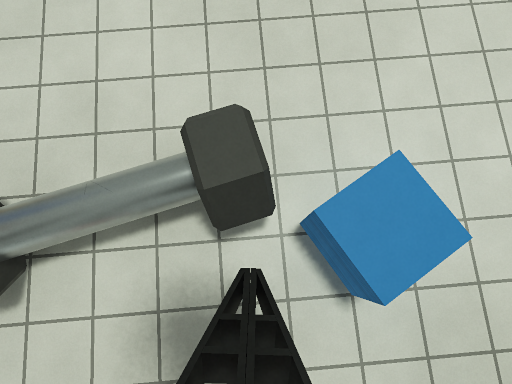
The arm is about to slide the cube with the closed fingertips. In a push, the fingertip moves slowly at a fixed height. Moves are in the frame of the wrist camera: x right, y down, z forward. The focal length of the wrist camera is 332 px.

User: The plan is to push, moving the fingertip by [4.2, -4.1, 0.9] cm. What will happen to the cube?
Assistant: It slides, and turns clockwise by about 35° (seen from above).

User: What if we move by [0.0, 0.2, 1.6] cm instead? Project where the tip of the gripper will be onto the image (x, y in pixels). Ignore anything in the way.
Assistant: [251, 273]

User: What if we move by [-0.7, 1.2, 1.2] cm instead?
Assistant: [236, 300]

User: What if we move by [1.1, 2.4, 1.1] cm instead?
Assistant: [276, 325]

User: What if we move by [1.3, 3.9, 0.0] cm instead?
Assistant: [281, 374]

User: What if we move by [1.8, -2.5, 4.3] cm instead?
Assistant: [284, 213]
